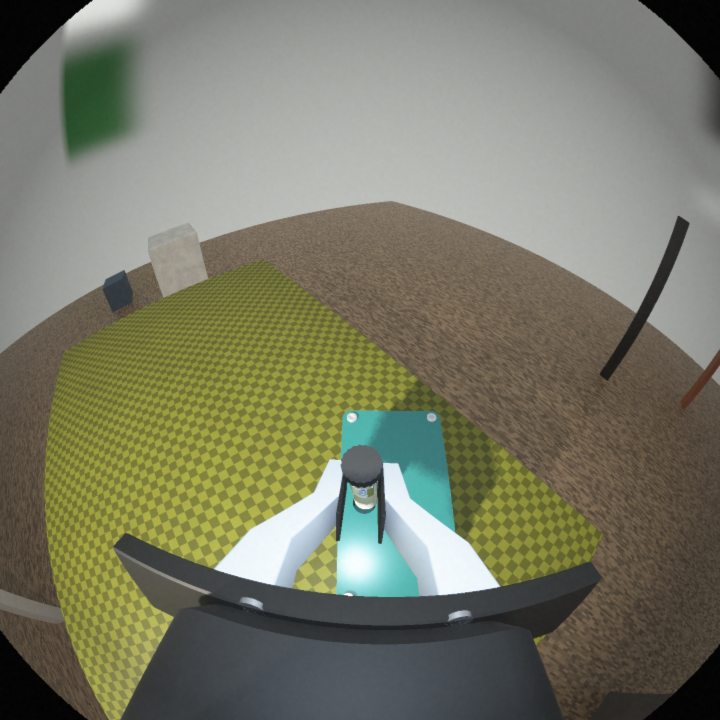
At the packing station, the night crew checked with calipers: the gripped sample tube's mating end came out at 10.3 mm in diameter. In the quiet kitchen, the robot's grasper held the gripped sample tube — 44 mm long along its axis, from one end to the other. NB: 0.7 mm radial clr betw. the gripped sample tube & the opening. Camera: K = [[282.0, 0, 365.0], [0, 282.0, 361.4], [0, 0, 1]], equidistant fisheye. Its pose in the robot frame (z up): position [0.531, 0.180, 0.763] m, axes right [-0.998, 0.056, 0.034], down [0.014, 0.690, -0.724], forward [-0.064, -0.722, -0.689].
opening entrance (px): [364, 502]
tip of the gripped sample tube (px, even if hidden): [366, 498]
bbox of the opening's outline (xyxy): [352, 492, 375, 513]
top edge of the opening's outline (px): [364, 492]
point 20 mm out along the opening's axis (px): [365, 493]
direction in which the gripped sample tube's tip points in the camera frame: [0.03, 0.67, 0.74]

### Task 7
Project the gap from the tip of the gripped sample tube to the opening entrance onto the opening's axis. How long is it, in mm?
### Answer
Unclear when looking along the axis: about 15 to 31 mm. A side view would settle it.
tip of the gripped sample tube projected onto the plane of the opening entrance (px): [364, 507]
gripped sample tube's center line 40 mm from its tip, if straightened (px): [370, 469]

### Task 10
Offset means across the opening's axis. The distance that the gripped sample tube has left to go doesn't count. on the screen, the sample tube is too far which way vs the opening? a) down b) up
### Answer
a

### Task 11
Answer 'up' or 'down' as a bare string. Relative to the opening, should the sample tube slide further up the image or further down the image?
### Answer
up

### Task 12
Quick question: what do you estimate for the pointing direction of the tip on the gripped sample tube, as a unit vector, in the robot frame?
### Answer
[-0.07, -0.07, -0.99]

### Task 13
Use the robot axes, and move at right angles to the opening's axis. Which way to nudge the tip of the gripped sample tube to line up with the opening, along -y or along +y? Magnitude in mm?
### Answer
-y, 2 mm

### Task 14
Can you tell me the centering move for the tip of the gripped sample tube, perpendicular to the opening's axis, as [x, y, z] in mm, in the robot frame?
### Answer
[0.1, -2.5, 0.2]

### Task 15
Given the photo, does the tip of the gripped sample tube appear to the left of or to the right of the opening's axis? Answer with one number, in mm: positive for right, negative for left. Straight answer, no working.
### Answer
0

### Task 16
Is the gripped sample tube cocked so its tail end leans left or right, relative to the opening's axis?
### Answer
left
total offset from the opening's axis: 2 mm
